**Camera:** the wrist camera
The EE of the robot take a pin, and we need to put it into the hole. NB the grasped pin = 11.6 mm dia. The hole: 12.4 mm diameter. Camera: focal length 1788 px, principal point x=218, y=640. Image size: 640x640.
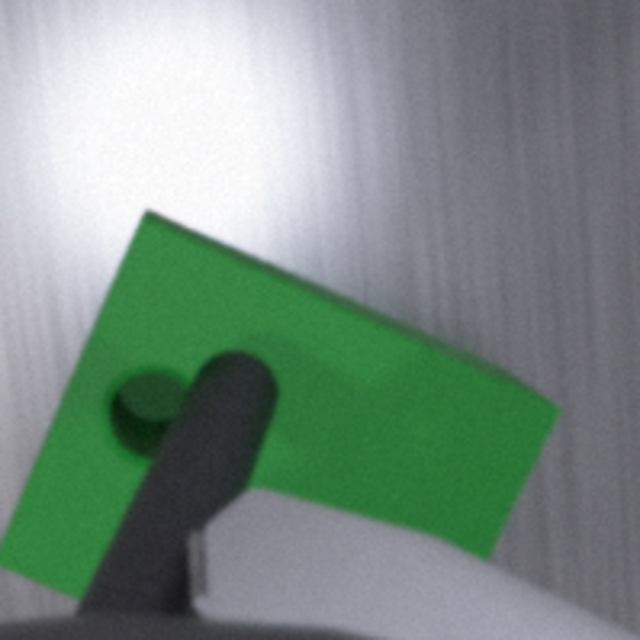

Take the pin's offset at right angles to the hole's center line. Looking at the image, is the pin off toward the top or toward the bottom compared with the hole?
It's off toward the top of the image.

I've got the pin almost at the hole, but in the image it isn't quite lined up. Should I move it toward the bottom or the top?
bottom

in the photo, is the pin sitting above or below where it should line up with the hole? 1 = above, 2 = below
1

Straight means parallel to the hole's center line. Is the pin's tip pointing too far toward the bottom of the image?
No

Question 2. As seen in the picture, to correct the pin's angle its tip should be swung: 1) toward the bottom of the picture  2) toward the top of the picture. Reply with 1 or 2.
1

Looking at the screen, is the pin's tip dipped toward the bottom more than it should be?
No

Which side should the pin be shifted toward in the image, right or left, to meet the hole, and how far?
Left, 11.4 mm

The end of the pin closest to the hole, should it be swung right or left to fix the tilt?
It should be swung left.
